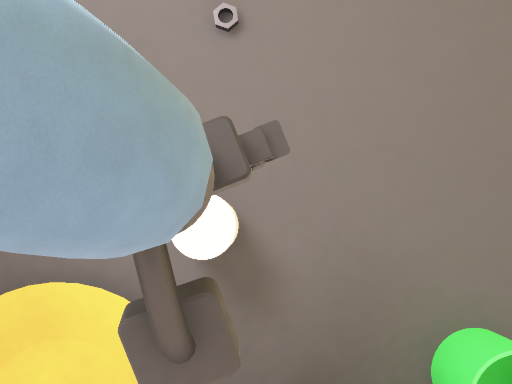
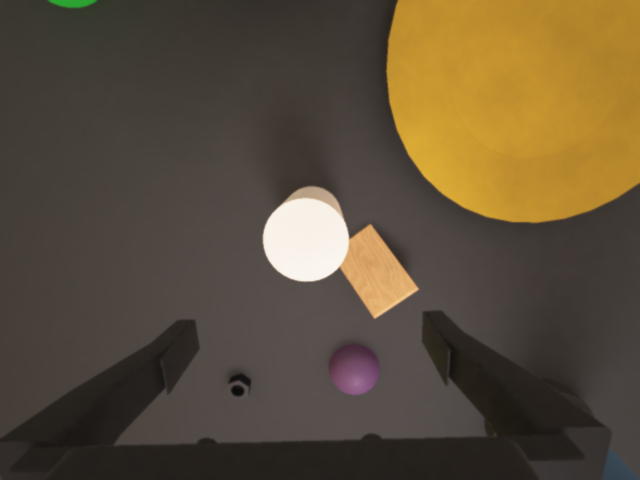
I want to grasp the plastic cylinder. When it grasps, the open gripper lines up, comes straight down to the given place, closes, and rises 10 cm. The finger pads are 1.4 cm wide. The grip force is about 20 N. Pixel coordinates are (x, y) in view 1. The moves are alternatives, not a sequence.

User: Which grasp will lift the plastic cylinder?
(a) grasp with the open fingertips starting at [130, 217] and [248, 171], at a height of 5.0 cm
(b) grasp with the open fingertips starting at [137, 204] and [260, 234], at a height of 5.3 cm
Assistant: (b)
